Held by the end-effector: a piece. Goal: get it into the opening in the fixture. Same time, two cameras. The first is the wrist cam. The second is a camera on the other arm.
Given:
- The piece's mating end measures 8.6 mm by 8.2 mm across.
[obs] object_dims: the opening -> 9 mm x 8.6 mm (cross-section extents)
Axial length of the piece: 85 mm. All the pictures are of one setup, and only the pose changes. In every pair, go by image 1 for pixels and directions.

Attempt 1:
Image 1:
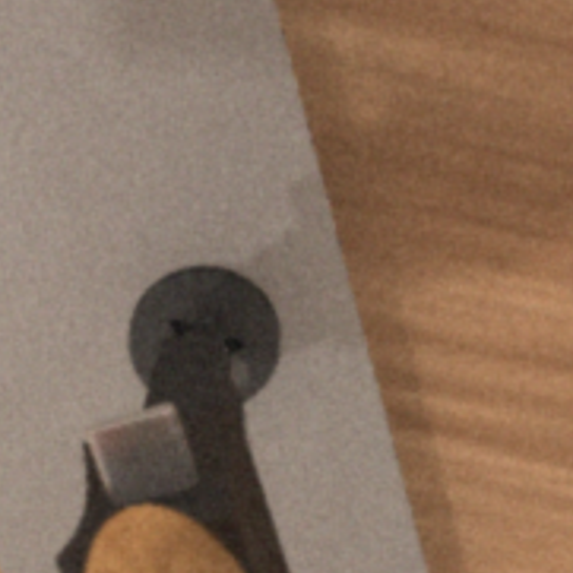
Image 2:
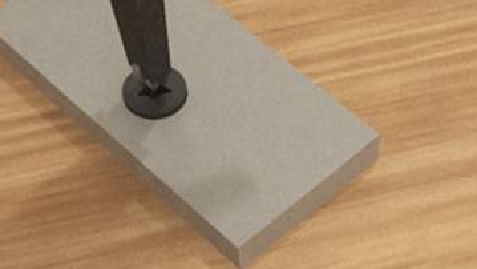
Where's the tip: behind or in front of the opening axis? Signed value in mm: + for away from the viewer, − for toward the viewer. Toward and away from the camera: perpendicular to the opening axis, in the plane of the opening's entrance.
0.0

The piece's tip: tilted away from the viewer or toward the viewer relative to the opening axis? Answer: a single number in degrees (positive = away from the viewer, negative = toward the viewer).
0

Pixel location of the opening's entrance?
(204, 344)

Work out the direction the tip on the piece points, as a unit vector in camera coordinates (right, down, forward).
[0.00, -0.43, 0.90]

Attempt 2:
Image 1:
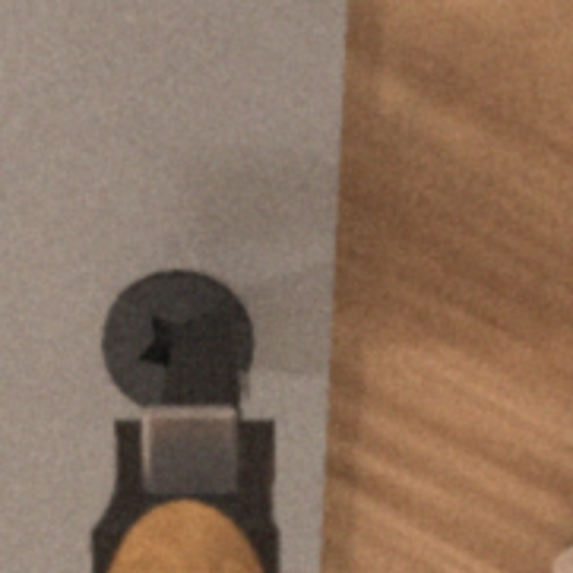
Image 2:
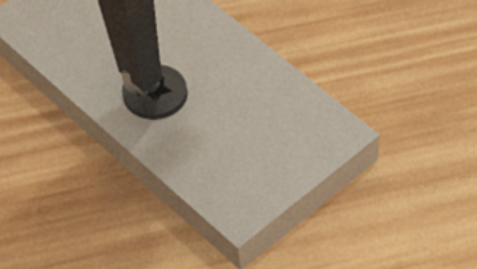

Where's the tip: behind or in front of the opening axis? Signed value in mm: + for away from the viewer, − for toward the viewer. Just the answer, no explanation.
-0.5

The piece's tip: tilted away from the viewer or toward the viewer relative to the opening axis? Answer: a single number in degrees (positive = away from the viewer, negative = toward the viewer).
0

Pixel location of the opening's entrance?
(177, 348)

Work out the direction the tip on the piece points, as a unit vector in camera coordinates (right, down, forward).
[0.01, -0.42, 0.91]

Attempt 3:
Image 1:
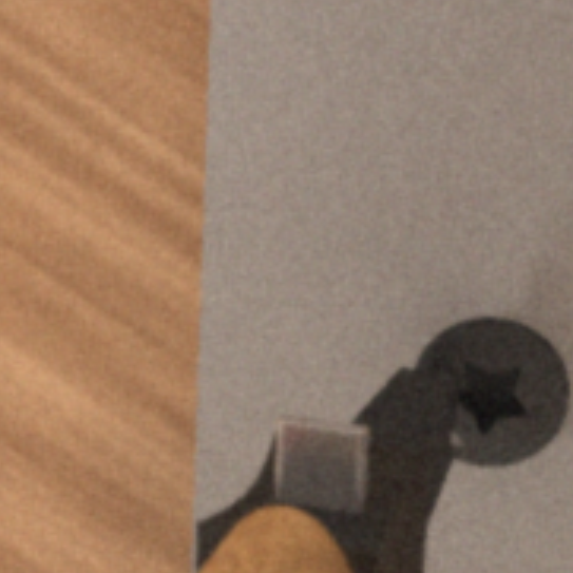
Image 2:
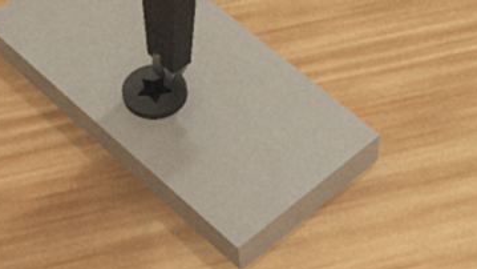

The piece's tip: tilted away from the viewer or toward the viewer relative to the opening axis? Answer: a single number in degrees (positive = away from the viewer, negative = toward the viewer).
2

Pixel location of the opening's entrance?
(488, 397)

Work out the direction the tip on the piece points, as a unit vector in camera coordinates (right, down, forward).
[0.34, -0.35, 0.87]

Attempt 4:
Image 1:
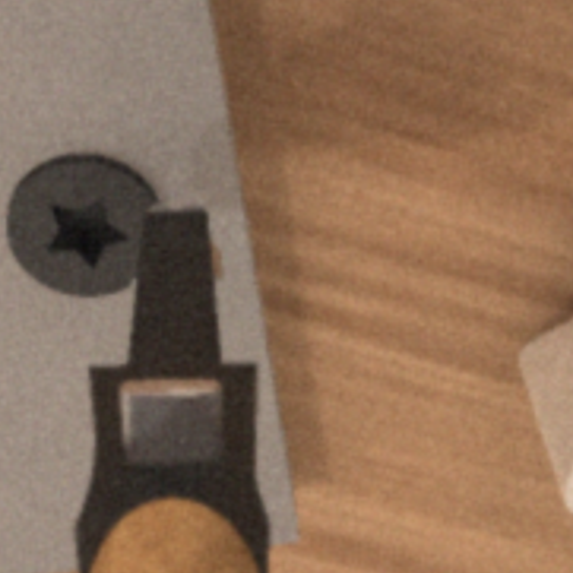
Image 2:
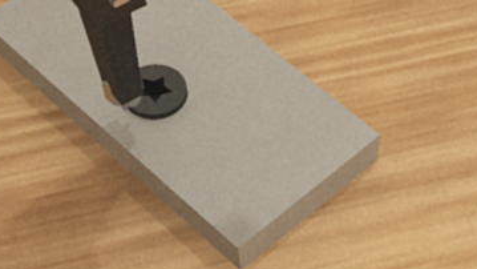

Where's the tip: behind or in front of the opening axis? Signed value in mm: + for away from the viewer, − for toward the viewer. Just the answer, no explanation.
-4.7

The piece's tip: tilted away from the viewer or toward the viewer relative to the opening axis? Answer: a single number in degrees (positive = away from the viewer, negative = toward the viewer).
0

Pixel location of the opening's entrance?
(85, 232)

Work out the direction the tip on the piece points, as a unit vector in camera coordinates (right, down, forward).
[-0.04, -0.63, 0.78]

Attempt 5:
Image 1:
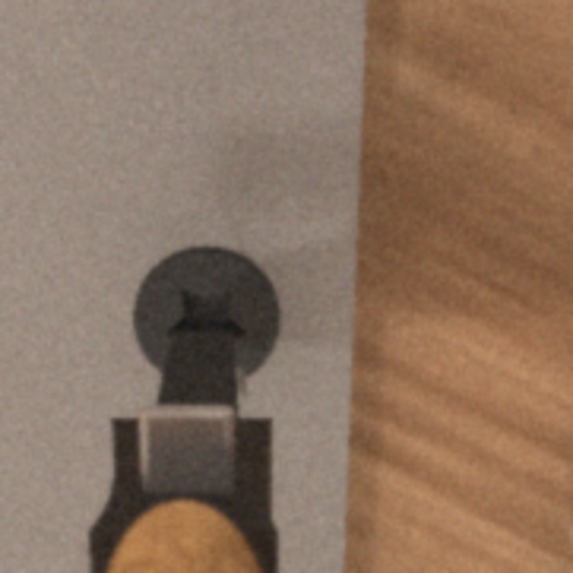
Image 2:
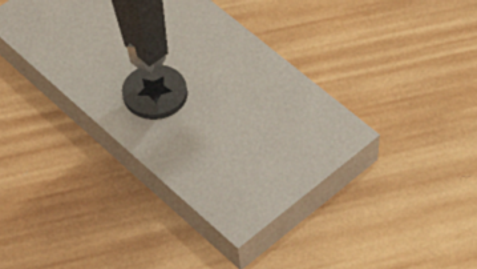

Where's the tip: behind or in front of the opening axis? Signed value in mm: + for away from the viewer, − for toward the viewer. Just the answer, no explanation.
0.0

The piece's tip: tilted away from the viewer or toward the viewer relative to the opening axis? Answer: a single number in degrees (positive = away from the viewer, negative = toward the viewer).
0

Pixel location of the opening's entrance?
(206, 322)

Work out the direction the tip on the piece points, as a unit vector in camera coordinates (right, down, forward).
[0.00, -0.43, 0.90]
